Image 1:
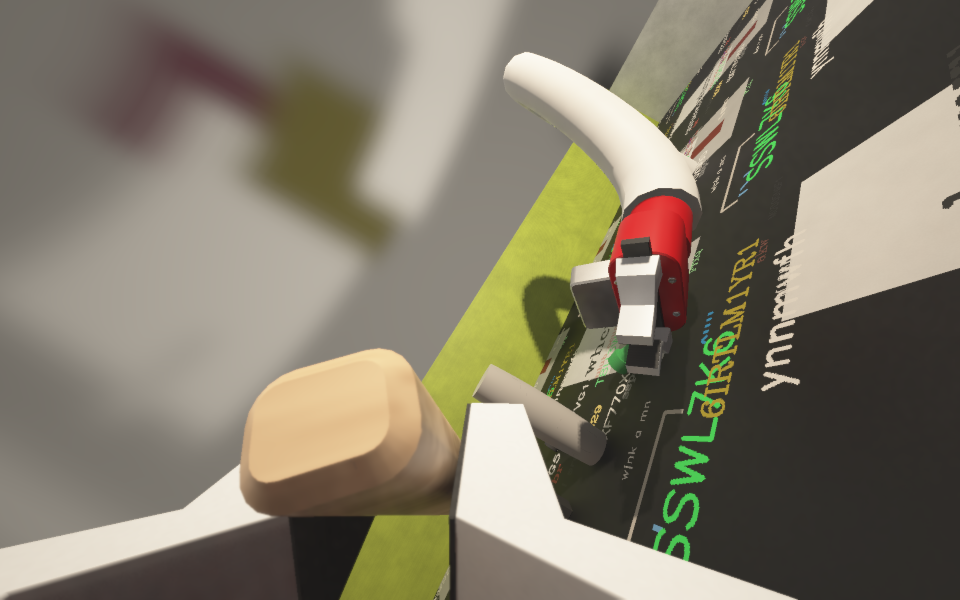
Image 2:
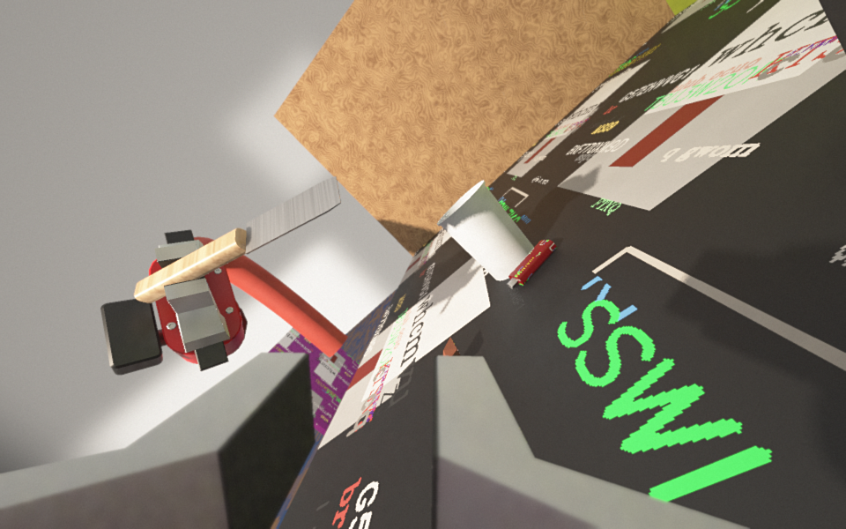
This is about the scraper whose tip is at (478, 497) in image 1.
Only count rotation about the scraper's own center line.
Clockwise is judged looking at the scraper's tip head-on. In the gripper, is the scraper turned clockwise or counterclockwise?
clockwise
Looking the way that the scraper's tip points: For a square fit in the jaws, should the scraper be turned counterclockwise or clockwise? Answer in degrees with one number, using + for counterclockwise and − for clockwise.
-17
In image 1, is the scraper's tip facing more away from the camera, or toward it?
away
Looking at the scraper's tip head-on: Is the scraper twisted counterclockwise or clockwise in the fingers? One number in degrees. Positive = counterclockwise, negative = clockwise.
-17
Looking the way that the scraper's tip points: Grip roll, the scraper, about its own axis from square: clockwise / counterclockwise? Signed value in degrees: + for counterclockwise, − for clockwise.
17
